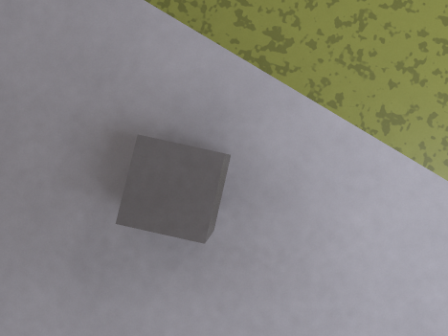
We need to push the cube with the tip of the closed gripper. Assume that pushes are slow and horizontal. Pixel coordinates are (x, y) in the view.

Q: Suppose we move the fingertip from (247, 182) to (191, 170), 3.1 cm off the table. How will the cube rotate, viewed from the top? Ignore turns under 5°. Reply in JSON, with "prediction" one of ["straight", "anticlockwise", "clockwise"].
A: {"prediction": "anticlockwise"}
